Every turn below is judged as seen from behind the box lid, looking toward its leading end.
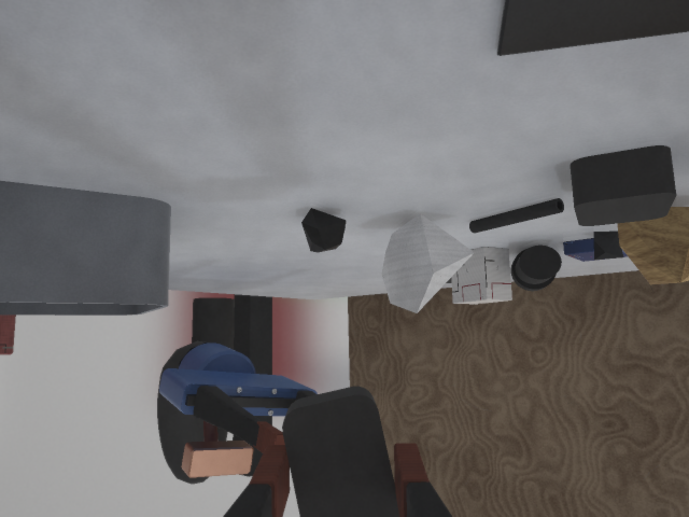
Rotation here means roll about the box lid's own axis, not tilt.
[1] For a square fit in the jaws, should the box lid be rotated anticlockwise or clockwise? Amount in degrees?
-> 11.3 deg clockwise
